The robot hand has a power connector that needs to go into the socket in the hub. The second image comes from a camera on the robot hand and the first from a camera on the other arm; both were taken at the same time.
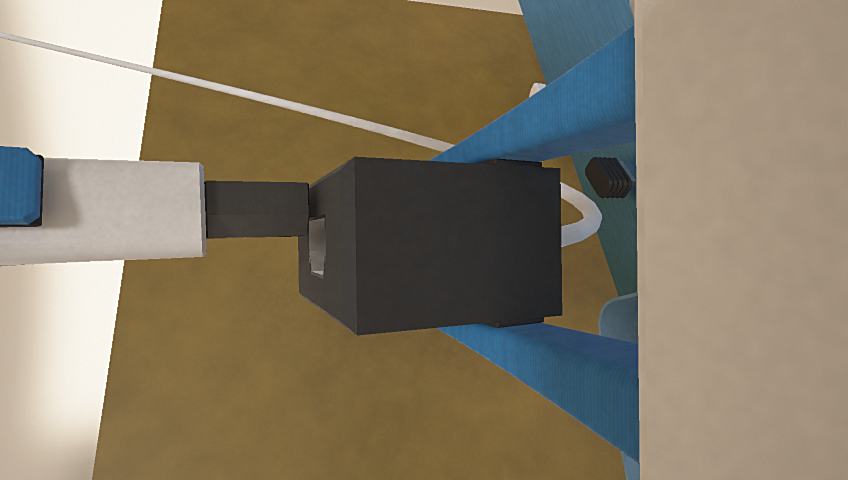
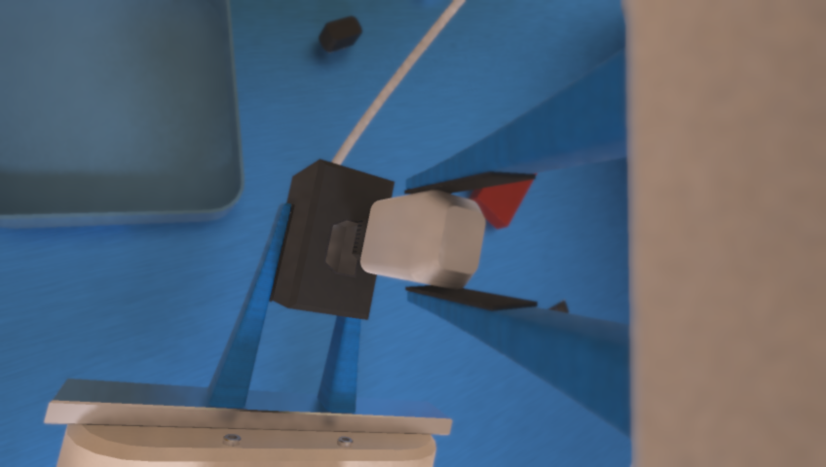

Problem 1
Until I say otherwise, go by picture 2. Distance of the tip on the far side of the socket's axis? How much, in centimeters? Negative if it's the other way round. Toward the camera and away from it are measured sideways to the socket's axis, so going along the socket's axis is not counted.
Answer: +0.7
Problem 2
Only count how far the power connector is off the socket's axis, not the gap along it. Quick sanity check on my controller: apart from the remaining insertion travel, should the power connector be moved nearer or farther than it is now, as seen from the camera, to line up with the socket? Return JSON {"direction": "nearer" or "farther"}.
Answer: {"direction": "nearer"}
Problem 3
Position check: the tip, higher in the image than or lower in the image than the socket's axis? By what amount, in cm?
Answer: higher, 0.2 cm
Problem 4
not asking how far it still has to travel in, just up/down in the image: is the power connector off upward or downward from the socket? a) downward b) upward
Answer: b
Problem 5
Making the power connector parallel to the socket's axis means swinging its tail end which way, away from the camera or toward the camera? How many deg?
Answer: away, 1 degree
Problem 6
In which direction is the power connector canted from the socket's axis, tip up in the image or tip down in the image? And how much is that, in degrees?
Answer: up, 1 degree
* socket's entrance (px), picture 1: (316, 246)
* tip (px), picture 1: (301, 211)
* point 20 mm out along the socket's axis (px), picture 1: (187, 249)
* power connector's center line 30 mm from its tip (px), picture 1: (100, 213)
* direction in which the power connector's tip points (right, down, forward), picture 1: [0.91, -0.03, 0.42]
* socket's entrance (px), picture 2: (344, 246)
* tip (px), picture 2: (368, 239)
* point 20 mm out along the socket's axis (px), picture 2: (370, 246)
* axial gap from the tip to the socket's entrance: 0.2 cm
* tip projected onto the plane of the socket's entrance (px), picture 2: (366, 239)
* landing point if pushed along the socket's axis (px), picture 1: (312, 211)
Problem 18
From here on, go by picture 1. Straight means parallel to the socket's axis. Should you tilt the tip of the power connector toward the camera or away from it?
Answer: toward
